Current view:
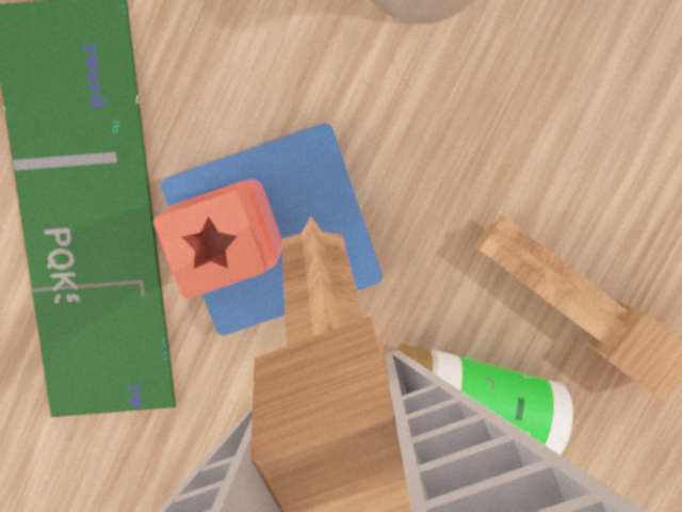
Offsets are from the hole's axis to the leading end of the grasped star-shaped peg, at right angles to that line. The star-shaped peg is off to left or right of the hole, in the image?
Right
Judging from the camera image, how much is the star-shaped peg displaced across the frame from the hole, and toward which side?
34 mm toward the right
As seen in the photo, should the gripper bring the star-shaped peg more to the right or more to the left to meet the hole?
It should bring it more to the left.
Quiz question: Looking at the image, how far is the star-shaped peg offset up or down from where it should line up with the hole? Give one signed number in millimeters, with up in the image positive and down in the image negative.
+2 mm
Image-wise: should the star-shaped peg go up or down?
Down
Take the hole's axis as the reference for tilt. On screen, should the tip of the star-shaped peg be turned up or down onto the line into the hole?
down
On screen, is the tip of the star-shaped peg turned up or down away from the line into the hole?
up
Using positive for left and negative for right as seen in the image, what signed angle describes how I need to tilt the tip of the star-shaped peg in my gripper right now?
-5°
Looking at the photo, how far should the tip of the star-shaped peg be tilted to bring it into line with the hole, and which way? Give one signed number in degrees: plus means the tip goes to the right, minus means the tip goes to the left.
5°
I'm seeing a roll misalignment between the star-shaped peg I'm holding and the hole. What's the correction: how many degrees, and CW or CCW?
2° CW
